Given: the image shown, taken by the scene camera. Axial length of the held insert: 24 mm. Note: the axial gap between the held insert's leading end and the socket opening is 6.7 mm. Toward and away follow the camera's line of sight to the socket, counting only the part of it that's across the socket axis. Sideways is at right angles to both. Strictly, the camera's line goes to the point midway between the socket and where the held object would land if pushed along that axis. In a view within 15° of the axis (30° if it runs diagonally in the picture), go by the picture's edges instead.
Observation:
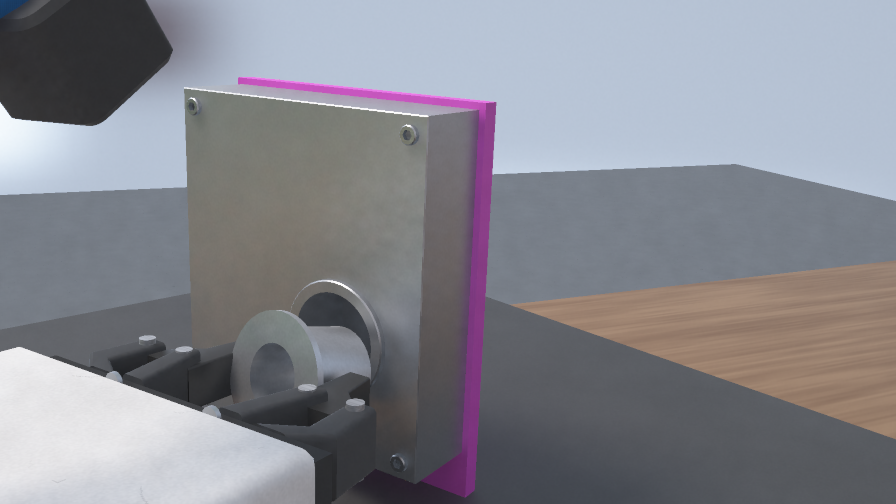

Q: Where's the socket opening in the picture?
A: [332, 339]
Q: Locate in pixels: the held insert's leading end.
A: [337, 372]
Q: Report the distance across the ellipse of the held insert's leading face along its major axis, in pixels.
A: 92 px
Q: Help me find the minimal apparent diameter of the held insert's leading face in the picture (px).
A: 64 px
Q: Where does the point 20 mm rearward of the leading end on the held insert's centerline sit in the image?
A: [284, 375]
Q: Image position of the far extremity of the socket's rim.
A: [301, 353]
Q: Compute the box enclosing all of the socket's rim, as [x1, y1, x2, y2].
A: [297, 292, 370, 385]
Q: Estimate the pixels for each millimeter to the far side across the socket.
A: 2.4
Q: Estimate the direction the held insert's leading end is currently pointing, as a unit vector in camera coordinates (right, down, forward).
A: [0.63, 0.05, 0.78]
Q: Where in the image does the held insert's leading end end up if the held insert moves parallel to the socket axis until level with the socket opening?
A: [352, 365]
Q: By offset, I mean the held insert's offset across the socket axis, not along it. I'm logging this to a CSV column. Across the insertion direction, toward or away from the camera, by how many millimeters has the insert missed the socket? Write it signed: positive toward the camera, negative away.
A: 3
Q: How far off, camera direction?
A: 3 mm too close to the camera.
